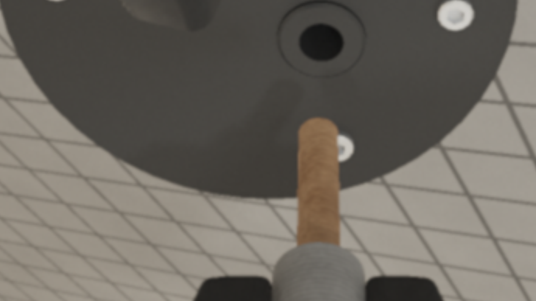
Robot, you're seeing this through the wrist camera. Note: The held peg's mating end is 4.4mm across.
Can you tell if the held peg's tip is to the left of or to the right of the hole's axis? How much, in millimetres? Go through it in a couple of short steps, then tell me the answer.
Leading end at (318, 133), hole at (321, 42)
Gap along the axis ≈ 17.7 mm
Pushed straight in, it lands at (323, 49)
Its miss has a component of 3.2 px to the right
Scale that way ≈ 8.02 px/mm
Offset = 3.2 / 8.02 = 0.4 mm
=> right, 0.4 mm
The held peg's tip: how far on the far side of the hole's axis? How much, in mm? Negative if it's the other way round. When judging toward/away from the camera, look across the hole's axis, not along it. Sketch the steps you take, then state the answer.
Leading end at (318, 133), hole at (321, 42)
Gap along the axis ≈ 17.7 mm
Pushed straight in, it lands at (323, 49)
Its miss has a component of 7.1 px further from the camera
Scale that way ≈ 6.75 px/mm
Offset = 7.1 / 6.75 = 1.1 mm
=> 1.1
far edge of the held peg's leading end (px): (317, 149)
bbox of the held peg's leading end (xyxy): [299, 118, 337, 149]
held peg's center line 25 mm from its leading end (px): (318, 286)
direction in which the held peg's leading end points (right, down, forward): [0.00, -0.55, 0.84]
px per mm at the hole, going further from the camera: 6.8
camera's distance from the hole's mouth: 15.9 cm
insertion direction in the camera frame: [0.04, -0.55, 0.84]
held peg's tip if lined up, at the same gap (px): (315, 126)
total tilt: 2°
